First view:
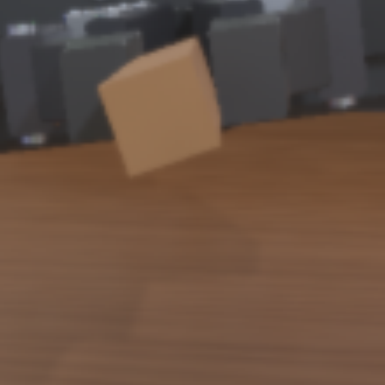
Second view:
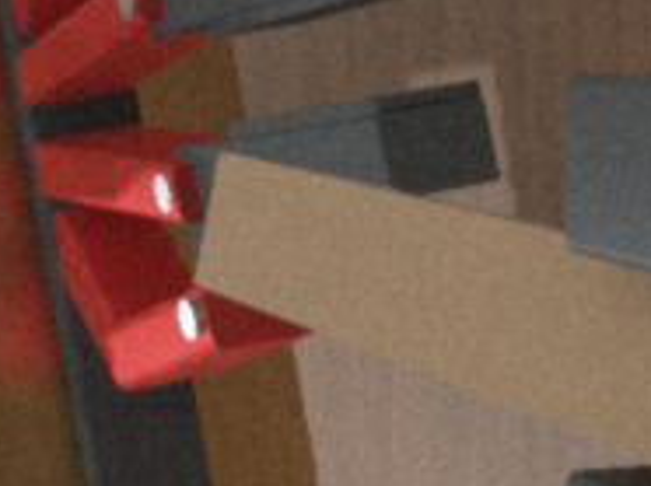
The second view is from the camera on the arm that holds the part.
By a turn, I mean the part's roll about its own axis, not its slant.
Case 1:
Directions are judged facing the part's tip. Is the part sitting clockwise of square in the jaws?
No
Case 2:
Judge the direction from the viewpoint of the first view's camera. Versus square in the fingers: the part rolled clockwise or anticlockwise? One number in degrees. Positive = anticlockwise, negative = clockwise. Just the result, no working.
12
